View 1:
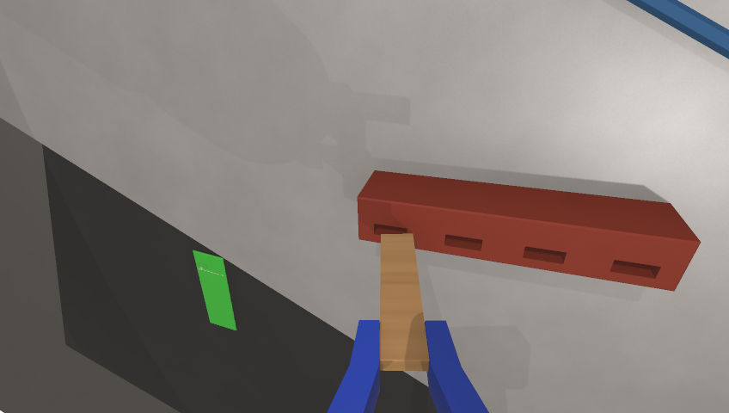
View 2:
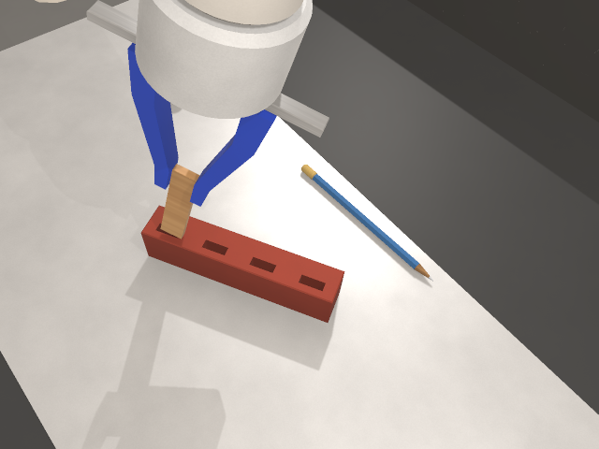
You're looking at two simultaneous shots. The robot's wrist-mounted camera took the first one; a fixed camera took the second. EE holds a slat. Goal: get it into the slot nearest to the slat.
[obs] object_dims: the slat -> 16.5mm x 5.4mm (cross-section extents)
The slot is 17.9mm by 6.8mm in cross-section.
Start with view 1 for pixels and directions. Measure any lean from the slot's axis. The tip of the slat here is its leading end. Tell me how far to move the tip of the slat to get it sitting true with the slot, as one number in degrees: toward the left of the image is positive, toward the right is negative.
-13.5°
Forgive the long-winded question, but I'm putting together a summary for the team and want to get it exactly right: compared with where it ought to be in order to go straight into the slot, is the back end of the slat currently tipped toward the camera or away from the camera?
Toward
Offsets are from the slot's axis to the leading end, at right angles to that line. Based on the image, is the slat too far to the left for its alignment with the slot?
No
